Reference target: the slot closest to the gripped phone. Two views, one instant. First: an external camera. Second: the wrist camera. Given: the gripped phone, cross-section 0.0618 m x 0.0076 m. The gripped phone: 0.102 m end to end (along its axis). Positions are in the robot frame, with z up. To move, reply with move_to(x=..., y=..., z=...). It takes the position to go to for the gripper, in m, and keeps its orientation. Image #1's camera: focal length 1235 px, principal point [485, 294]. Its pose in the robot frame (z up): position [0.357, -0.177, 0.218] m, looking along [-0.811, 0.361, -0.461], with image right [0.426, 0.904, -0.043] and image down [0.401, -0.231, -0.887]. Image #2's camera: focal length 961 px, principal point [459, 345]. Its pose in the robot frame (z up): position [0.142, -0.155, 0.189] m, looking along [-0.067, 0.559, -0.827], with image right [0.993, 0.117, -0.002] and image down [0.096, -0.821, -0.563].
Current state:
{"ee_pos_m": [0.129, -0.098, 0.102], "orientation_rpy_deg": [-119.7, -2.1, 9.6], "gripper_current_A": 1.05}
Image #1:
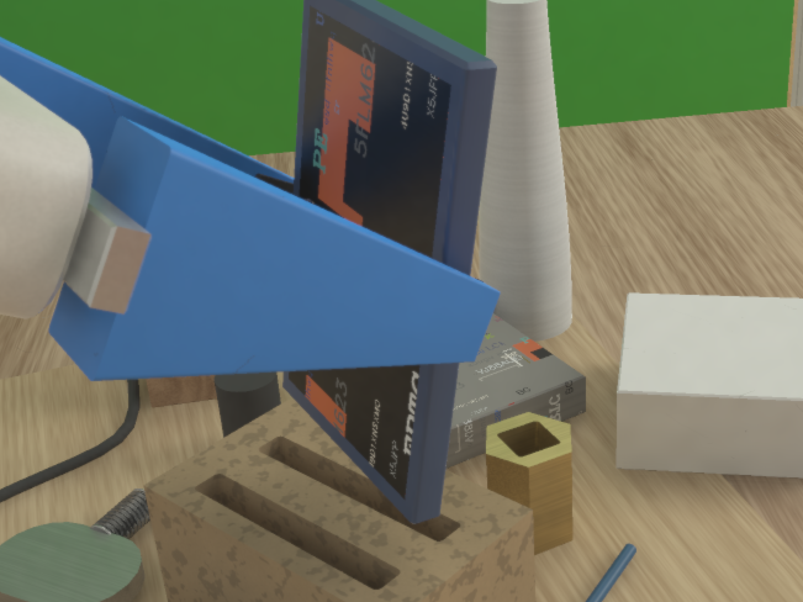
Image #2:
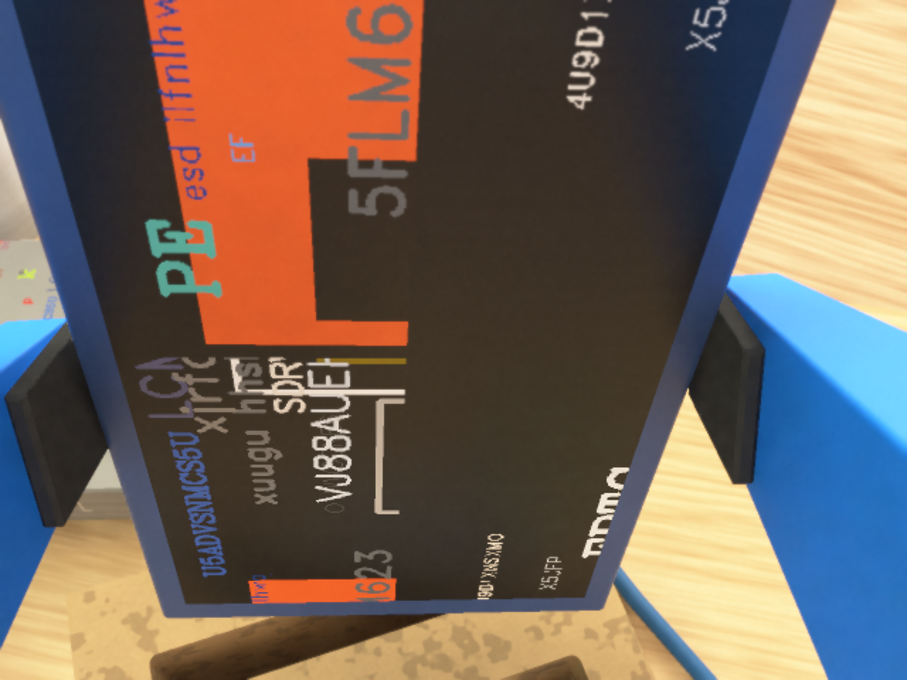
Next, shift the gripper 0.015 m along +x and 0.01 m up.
move_to(x=0.144, y=-0.098, z=0.112)
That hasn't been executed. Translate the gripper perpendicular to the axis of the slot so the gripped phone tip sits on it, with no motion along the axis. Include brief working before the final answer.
Now at [0.129, -0.098, 0.102]
Move by [-0.007, 0.001, 0.000]
x: 0.129 - 0.007 = 0.122
y: -0.098 + 0.001 = -0.097
z: 0.102 + 0.000 = 0.102
So: move_to(x=0.122, y=-0.097, z=0.102)
